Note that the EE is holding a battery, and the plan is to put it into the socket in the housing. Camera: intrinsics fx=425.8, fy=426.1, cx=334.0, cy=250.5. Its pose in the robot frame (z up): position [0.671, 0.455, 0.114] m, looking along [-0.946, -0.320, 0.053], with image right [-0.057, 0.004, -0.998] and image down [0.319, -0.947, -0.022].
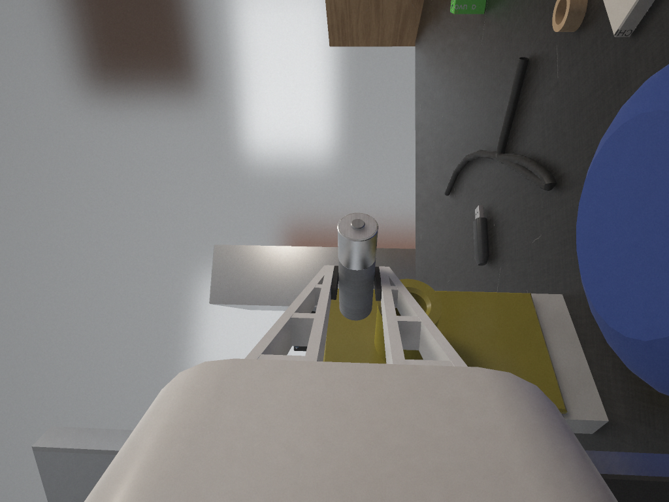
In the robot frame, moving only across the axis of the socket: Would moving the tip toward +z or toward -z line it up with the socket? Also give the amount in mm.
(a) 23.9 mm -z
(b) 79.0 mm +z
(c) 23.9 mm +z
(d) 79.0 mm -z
a

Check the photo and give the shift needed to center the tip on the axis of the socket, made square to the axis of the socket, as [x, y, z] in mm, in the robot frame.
[-2.9, 1.7, -23.9]

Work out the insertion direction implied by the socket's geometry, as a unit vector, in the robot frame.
[-0.50, -0.86, 0.00]

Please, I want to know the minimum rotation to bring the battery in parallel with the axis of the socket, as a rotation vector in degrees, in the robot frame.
[0, 0, -1]

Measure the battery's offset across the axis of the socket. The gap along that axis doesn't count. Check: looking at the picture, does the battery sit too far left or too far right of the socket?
Too far left

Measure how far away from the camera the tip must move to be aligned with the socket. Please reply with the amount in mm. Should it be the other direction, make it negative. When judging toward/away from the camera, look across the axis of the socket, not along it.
6.0

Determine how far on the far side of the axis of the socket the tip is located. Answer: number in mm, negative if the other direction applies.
-6.0

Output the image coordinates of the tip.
(355, 307)

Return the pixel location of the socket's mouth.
(409, 304)

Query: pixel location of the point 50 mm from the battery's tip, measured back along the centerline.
(357, 225)

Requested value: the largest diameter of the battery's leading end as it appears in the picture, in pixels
33 px

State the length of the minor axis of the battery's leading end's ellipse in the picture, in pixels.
27 px

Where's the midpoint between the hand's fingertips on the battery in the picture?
(356, 271)

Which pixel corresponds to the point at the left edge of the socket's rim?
(392, 302)

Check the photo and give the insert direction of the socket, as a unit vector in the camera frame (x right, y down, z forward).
[0.03, 0.66, 0.75]

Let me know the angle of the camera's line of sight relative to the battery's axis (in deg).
34°

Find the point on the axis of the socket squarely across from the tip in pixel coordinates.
(410, 302)

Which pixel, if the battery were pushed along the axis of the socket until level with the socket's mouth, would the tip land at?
(355, 309)

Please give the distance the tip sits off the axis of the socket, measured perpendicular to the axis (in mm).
24.1 mm
